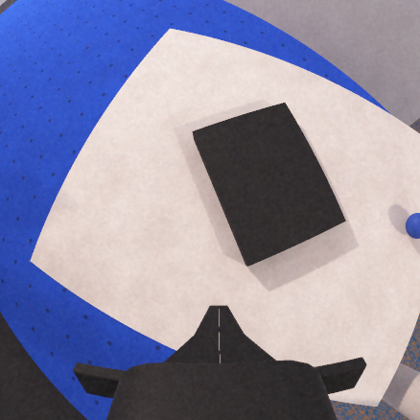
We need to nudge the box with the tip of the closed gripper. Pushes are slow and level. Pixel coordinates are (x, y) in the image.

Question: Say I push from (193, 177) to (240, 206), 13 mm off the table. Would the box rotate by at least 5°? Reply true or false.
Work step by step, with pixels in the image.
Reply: In the image, it goes mostly right.
The center of mass is at (268, 177).
The push's line passes below the center of mass.
Pushing right, below the center of mass, turns it counterclockwise.
Answer: true
